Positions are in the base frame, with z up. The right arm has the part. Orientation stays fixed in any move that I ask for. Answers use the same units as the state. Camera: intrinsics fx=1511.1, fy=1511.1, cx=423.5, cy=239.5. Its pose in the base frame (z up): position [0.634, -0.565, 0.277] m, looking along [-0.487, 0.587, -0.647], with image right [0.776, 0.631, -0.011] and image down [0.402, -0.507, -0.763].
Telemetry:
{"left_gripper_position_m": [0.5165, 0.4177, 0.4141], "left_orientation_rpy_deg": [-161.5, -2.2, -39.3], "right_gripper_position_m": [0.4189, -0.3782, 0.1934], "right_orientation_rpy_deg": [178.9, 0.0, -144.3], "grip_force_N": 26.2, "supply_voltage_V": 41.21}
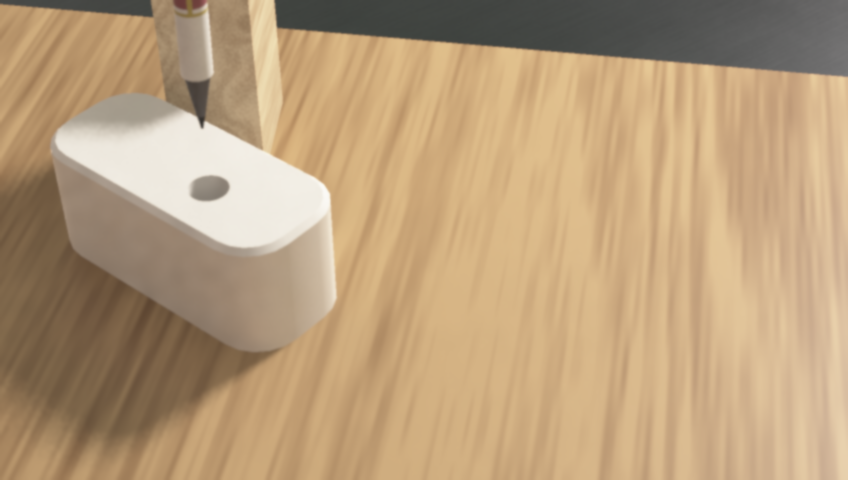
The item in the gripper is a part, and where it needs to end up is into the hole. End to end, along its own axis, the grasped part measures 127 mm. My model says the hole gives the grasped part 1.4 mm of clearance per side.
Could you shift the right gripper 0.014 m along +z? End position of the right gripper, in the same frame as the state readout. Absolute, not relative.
[0.4189, -0.3782, 0.2074]
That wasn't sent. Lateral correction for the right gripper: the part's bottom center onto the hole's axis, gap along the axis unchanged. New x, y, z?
[0.4199, -0.3795, 0.1934]
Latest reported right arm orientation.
[178.9, 0.0, -144.3]
